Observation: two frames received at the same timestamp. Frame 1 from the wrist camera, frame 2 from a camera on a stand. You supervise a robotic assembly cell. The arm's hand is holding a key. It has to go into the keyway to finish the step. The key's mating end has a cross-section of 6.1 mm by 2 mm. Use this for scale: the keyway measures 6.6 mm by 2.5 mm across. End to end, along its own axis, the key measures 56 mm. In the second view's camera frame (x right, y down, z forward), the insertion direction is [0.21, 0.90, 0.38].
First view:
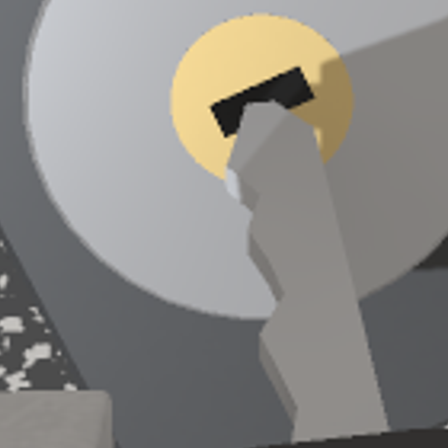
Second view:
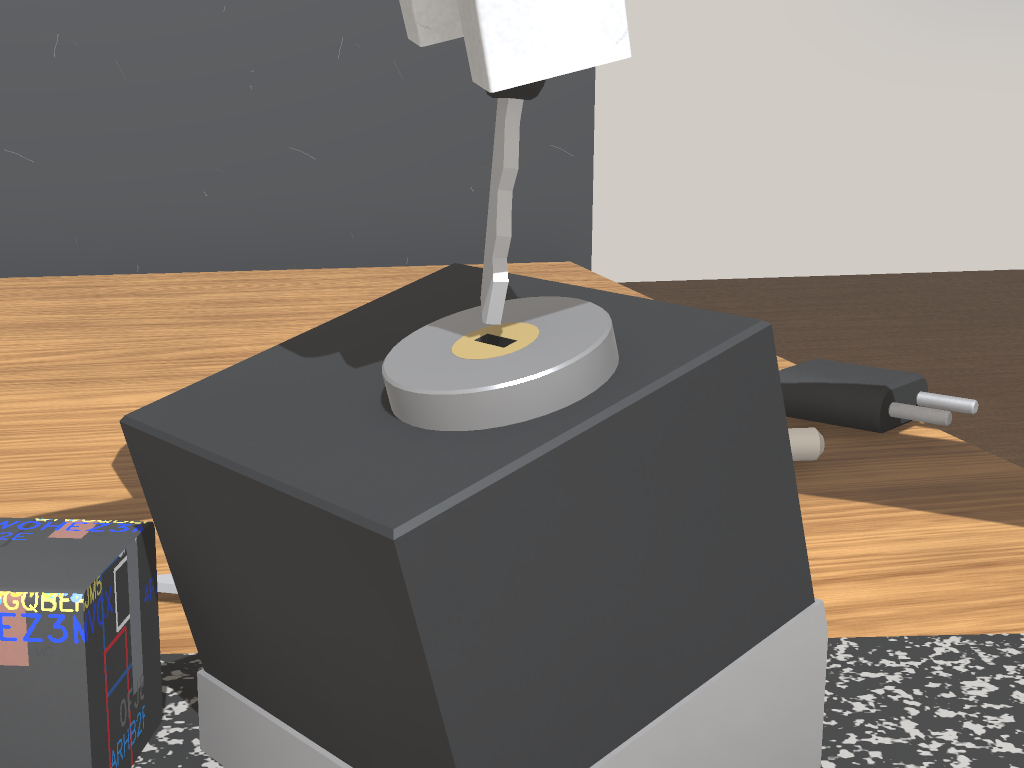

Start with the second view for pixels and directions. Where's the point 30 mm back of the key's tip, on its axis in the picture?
[511, 97]
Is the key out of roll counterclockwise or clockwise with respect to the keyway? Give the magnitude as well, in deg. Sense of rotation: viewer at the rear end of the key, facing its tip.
Clockwise, 24°
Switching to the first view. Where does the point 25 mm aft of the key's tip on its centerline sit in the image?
[321, 393]
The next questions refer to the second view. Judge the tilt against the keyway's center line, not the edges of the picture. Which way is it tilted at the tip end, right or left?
left
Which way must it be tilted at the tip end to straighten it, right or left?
right
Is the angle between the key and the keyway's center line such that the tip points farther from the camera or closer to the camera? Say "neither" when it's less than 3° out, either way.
Closer
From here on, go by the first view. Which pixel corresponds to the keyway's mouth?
[262, 101]
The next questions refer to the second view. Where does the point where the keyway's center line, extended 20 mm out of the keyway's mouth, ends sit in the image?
[462, 200]
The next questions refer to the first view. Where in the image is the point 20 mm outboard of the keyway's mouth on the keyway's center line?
[257, 214]
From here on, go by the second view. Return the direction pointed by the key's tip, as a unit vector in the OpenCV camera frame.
[-0.09, 0.98, 0.16]
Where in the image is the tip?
[491, 323]
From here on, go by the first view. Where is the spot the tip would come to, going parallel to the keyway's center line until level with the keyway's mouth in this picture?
[260, 101]
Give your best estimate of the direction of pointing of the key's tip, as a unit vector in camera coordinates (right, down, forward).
[-0.18, -0.57, 0.81]
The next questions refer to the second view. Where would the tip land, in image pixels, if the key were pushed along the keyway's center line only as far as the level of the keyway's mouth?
[495, 340]
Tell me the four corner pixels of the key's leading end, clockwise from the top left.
[482, 322], [497, 322], [500, 324], [485, 324]
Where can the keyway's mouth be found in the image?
[495, 340]
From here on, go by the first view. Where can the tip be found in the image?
[260, 114]
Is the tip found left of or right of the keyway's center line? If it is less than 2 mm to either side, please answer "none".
none
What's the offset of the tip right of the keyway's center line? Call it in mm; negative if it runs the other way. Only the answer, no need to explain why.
0
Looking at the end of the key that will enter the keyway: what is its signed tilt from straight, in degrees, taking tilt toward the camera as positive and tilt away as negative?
20°
